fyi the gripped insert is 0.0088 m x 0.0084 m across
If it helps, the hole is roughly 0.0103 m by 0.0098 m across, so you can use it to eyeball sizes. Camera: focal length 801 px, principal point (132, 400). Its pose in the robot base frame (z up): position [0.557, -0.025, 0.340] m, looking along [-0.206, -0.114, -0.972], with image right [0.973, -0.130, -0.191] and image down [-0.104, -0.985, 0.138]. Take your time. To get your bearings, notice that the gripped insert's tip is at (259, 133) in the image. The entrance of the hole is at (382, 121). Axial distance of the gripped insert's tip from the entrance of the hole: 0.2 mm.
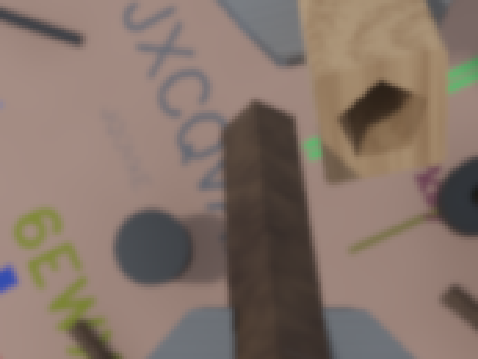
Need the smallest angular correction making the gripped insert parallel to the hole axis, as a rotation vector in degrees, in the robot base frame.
[0, 0, 0]

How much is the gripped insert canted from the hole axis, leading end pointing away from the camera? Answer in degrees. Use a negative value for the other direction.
0

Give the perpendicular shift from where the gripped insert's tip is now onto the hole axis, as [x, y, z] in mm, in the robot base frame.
[14.4, -0.9, -0.9]

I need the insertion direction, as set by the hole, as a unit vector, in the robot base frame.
[0.00, 0.67, -0.74]

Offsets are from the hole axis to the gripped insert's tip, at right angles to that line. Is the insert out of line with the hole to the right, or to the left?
left

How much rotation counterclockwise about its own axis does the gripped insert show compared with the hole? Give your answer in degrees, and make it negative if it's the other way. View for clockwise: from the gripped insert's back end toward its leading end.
-2

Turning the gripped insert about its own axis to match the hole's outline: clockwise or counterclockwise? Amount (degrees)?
Counterclockwise, 2 deg

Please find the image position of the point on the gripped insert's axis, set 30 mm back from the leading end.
(275, 303)

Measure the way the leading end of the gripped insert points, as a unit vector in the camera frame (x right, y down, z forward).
[0.05, -0.76, 0.64]

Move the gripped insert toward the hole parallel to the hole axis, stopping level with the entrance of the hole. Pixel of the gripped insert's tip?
(259, 132)

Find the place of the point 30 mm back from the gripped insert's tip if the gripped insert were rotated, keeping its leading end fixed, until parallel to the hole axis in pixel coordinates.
(273, 302)
